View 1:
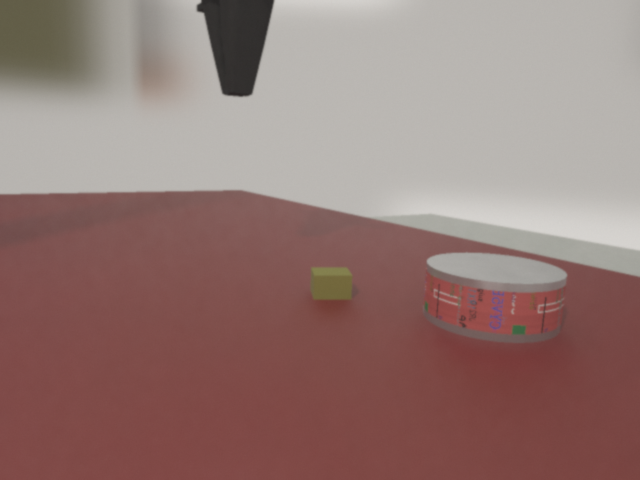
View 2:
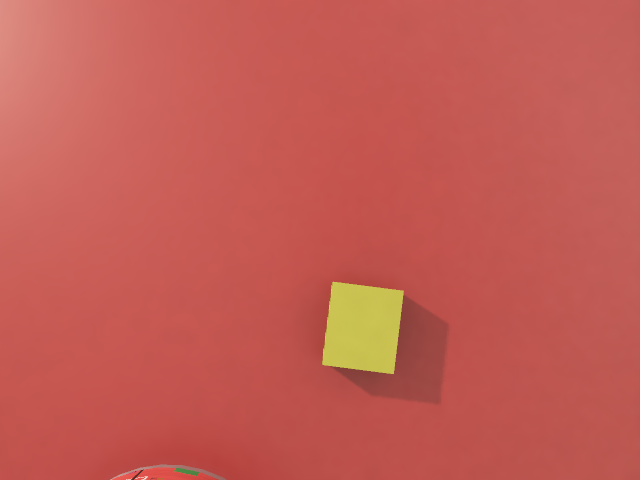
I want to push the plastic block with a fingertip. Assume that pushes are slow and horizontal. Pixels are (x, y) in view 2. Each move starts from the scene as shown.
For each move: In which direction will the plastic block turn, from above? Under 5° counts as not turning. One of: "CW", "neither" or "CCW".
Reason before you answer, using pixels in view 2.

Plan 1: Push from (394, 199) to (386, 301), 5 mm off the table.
Center of mass: (361, 326)
Looking along the push, its line passes 8 mm left of the center of mass.
Pushing on the left turns it clockwise.
Answer: CW

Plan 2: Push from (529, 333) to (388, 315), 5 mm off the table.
Center of mass: (361, 326)
Looking along the push, its line passes 5 mm right of the center of mass.
Pushing on the right turns it counterclockwise.
Answer: CCW

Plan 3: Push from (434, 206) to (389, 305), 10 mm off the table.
Center of mass: (361, 326)
Looking along the push, its line passes 5 mm left of the center of mass.
Pushing on the left turns it clockwise.
Answer: CW

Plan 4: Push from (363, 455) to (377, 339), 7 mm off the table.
Center of mass: (361, 326)
Looking along the push, its line passes 6 mm right of the center of mass.
Pushing on the right turns it counterclockwise.
Answer: CCW

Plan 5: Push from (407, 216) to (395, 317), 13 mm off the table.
Center of mass: (361, 326)
Looking along the push, its line passes 11 mm left of the center of mass.
Pushing on the left turns it clockwise.
Answer: CW
